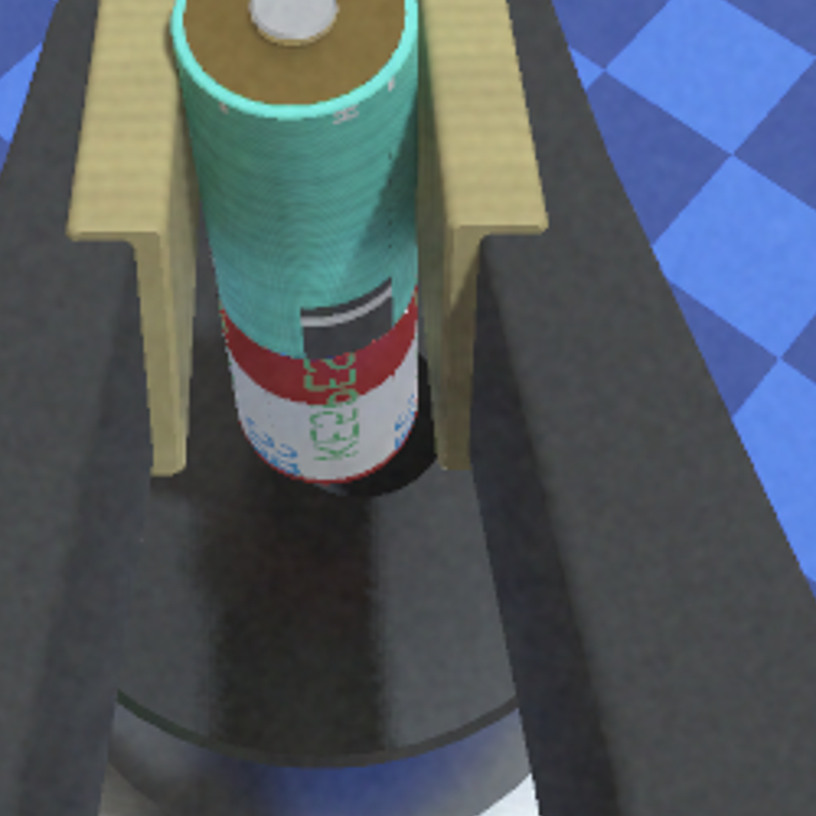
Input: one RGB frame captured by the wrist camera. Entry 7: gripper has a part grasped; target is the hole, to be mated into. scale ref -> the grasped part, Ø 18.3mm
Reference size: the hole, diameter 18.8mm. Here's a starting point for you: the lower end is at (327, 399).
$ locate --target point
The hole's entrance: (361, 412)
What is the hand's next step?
Move the part 3.5 mm right and 3.1 mm farther from the camera. Then push it straight in.
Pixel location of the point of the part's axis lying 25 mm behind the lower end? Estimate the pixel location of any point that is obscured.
(316, 279)
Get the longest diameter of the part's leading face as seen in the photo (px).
179
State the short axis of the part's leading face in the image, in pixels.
166
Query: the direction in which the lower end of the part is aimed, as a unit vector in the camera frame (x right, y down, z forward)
[0.06, 0.63, 0.78]
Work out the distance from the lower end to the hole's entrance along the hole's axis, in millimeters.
10.2
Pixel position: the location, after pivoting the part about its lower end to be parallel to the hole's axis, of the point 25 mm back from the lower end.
(324, 284)
